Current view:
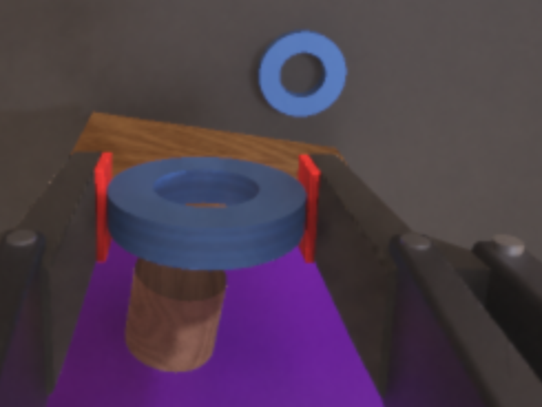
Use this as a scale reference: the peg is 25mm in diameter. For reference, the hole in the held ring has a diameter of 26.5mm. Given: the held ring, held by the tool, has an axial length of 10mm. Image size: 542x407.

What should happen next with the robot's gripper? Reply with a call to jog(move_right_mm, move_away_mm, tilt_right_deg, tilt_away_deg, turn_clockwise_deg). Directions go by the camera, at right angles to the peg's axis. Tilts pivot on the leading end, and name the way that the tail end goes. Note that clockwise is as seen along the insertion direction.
jog(-4.0, 3.4, 8, -4, 0)
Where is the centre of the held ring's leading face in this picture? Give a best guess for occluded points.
(205, 222)
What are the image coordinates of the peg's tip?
(181, 271)
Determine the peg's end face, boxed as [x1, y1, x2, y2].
[134, 246, 227, 301]
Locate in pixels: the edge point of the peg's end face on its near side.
(175, 299)
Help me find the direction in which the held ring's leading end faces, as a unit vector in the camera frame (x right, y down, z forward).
[-0.01, 0.98, 0.21]
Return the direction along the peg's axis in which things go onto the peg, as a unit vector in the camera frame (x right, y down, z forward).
[-0.15, 0.95, 0.28]
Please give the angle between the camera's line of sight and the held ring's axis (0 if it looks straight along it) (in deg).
66°
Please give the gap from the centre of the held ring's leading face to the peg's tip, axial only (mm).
17.4 mm
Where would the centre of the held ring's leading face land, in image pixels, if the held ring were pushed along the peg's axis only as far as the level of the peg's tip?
(194, 282)
